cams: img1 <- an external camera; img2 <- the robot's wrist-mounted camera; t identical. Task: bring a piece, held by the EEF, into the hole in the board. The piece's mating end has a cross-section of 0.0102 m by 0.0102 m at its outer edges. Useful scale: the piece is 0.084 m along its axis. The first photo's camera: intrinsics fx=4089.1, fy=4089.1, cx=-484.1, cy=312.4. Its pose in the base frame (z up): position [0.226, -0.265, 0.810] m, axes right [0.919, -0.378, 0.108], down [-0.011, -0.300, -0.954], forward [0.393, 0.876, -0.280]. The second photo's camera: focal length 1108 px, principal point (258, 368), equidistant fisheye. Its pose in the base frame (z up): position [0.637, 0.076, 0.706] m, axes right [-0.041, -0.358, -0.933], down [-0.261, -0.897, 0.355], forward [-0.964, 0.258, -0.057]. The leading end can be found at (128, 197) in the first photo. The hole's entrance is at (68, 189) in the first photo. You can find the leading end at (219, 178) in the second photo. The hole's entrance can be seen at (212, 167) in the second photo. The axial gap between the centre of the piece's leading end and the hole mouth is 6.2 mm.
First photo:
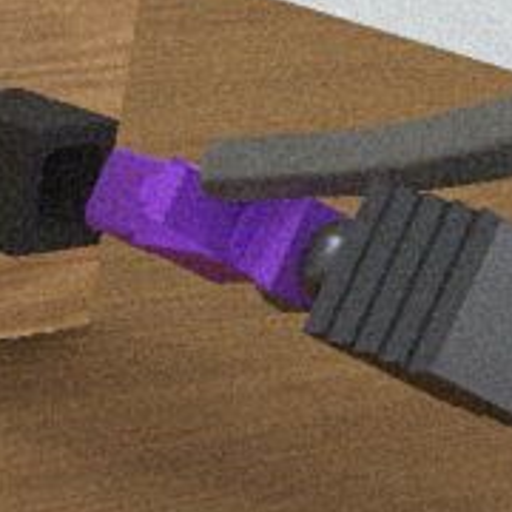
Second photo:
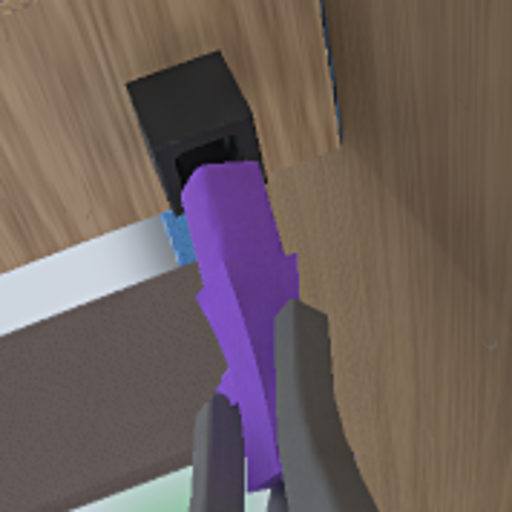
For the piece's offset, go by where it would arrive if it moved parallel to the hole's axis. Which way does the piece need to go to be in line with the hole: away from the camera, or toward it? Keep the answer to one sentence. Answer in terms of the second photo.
It needs to go away from the camera.
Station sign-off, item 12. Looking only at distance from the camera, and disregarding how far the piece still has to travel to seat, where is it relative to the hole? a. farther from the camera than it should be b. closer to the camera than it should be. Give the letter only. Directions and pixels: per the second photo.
b
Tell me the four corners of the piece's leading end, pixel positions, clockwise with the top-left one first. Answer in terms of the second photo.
(198, 165), (260, 160), (238, 190), (179, 196)
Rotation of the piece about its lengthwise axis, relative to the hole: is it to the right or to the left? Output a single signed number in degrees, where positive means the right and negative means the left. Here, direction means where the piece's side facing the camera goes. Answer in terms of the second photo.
24
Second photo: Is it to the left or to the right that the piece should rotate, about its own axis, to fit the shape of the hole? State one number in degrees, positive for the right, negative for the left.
-24
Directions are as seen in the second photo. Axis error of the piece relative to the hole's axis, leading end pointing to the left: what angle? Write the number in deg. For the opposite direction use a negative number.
-9
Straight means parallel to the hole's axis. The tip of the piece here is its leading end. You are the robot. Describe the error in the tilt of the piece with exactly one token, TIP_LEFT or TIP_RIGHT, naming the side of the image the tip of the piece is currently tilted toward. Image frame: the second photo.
TIP_RIGHT
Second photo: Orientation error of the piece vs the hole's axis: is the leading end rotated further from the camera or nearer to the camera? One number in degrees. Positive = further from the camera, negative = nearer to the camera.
-19
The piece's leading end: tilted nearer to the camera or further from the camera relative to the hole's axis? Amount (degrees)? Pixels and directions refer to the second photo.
nearer, 19°
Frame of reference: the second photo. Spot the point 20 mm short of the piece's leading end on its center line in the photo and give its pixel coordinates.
(253, 303)
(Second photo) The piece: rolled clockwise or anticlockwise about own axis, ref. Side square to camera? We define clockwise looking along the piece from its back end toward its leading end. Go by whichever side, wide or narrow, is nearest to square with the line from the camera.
clockwise
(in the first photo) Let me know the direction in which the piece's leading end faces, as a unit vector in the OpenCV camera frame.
[-0.37, -0.19, 0.91]
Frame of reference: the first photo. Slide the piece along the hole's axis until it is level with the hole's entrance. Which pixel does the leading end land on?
(89, 184)
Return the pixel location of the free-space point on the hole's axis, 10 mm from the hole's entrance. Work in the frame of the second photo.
(233, 211)
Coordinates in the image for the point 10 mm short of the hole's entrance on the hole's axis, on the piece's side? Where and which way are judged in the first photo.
(131, 210)
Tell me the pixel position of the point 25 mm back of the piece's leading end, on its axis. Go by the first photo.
(237, 233)
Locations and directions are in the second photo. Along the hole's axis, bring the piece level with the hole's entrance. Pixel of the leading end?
(206, 151)
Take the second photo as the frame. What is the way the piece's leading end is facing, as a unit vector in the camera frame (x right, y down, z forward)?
[-0.25, -0.94, 0.24]
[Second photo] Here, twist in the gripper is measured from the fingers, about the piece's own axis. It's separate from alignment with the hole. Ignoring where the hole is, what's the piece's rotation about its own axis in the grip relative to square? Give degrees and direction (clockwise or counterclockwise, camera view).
22° counterclockwise
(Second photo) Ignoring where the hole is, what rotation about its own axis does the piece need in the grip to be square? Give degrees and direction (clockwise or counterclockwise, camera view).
22° clockwise
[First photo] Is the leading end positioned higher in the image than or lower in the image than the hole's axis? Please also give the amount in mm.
higher, 1 mm
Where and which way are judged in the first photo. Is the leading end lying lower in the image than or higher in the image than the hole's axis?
higher
